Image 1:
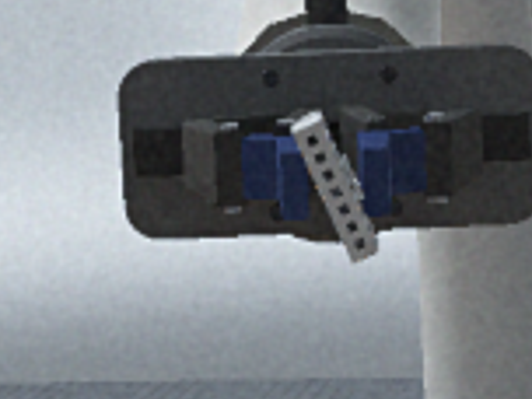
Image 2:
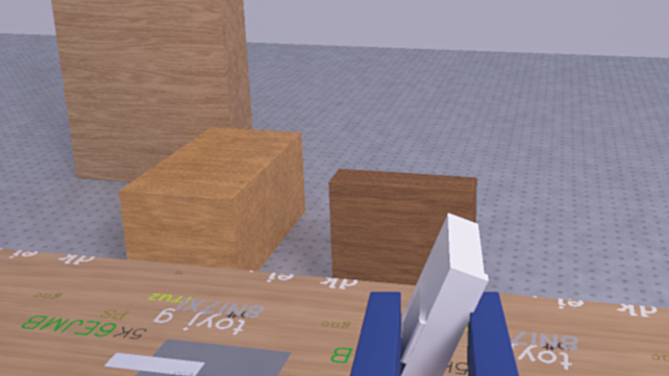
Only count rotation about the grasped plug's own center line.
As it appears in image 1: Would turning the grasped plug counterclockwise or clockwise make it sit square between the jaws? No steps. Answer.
Clockwise
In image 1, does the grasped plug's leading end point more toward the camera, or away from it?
Toward
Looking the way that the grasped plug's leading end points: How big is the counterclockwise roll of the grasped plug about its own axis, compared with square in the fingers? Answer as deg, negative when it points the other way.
-22
